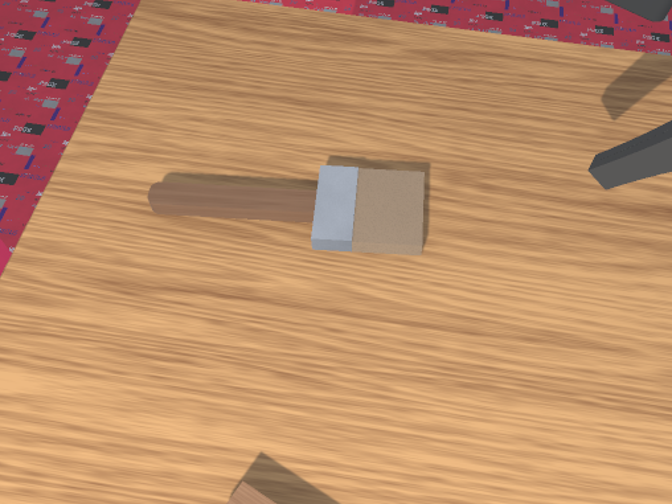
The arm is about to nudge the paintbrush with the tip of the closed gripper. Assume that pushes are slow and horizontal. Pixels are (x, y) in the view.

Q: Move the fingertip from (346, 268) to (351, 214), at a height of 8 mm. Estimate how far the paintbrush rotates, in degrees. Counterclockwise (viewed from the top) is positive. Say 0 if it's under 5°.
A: 15
